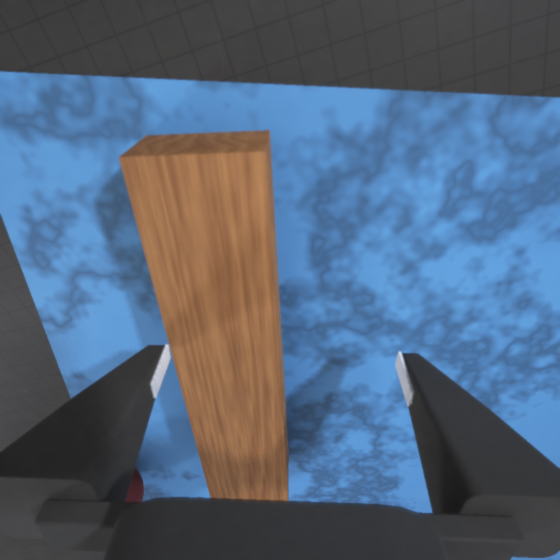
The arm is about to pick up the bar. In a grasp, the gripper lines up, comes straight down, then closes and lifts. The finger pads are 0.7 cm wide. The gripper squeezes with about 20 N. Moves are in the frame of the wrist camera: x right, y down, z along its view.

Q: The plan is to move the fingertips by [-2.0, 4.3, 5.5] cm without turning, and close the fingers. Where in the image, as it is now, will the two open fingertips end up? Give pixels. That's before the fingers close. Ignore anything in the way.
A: [161, 414] and [326, 419]

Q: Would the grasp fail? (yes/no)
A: no

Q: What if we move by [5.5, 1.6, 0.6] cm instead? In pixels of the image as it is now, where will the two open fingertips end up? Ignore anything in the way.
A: [313, 388] and [532, 395]

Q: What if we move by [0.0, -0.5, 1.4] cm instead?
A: [179, 333] and [386, 340]
